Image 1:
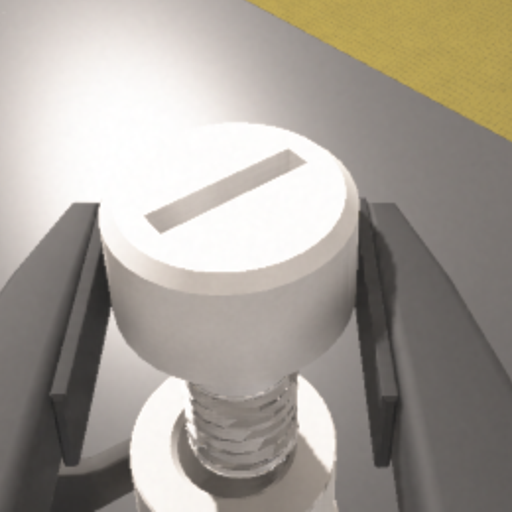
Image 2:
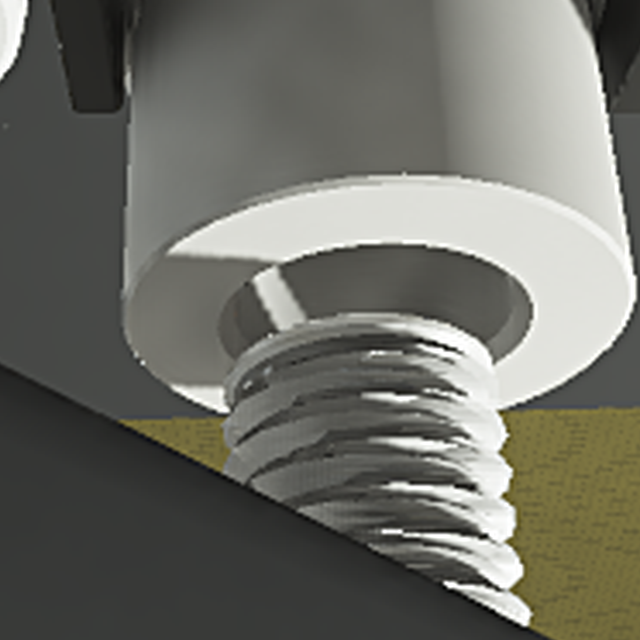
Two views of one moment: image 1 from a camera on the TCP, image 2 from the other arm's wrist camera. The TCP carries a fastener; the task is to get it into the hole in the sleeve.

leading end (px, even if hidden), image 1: [242, 428]
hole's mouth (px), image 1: [233, 438]
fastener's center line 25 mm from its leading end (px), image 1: [236, 326]
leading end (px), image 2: [357, 375]
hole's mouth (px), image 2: [374, 328]
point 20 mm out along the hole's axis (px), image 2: [390, 594]
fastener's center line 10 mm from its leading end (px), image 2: [368, 504]
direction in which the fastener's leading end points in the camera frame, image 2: [-0.02, -0.88, 0.47]
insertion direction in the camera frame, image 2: [0.00, -0.88, 0.47]
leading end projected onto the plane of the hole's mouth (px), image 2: [355, 336]
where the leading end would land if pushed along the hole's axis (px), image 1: [243, 440]

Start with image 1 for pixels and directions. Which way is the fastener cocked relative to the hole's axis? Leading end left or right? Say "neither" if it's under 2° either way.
neither

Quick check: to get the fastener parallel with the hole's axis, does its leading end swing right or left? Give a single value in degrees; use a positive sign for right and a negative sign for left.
-1

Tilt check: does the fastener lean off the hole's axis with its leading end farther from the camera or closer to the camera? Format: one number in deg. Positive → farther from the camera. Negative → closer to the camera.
-1

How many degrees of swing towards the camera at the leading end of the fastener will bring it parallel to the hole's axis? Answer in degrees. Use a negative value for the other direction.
-1

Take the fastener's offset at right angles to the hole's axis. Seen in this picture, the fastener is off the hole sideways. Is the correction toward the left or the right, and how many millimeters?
Toward the left, 1.7 mm

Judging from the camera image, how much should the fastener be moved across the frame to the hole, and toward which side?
1.7 mm toward the left
